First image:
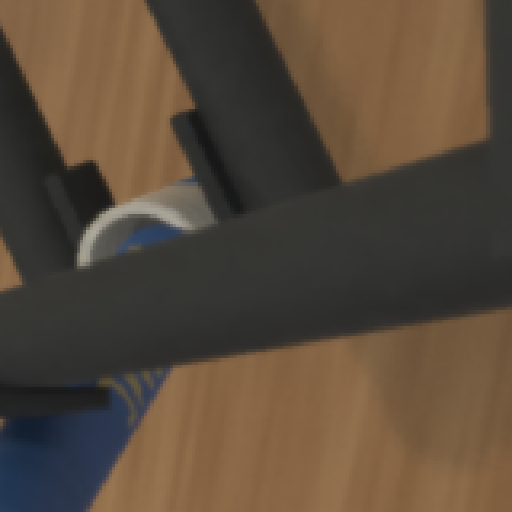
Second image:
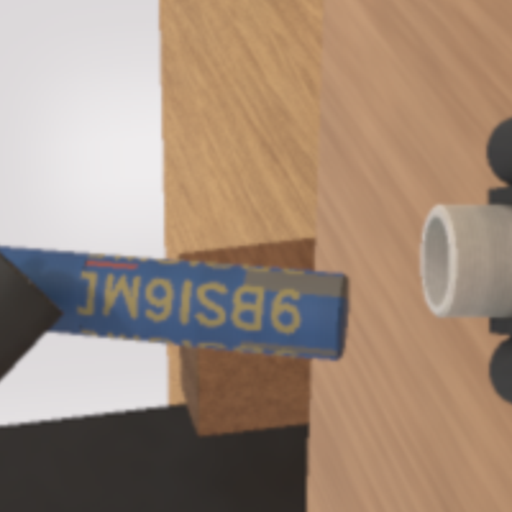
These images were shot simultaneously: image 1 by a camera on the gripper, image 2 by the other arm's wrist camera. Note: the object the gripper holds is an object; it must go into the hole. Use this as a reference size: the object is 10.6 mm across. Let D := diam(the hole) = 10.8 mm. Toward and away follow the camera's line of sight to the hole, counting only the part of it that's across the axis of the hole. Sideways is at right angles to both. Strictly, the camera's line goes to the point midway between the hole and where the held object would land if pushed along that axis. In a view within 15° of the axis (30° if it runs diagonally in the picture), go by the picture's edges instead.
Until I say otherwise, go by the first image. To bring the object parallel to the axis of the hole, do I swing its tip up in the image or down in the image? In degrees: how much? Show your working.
Tip at (169, 267)
30 mm back along its center line: (77, 413)
If it were straight, that would be at (55, 321)
The difference has a component of 94.6 px down in the image
At about 10.45 px/mm, that's 94.6 / 10.45 = 9.1 mm
Its rear end leans asin(9.1 / 30) = 18° that way, so its tip points up in the image
Answer: 18 deg down
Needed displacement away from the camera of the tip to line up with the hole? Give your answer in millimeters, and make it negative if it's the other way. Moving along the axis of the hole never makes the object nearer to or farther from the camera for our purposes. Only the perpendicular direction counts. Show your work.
The first image: tip at (169, 267), hole at (138, 261)
The second image: tip at (345, 317), hole at (436, 261)
Let g be the gap along the axis, d the offset away from the first image's camera, and s the offset downward in the first image
s ≈ 2.0 mm
In the first image it looks -2.3 mm out along the axis: 0.37 g + 0.93 d - 0.01 s = -2.3
In the second image it looks 10.5 mm out along the axis: 0.96 g + 0.01 d + 0.28 s = 10.5
Solving: g = 10.4 mm, d = -6.6 mm
Answer: 6.6
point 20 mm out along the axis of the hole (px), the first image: (67, 293)
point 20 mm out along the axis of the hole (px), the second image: (267, 261)
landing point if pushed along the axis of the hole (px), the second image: (432, 317)
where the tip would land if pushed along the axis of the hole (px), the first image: (204, 251)
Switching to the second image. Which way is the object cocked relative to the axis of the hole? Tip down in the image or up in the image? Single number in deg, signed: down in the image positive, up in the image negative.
5
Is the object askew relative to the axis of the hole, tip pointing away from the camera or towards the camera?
towards
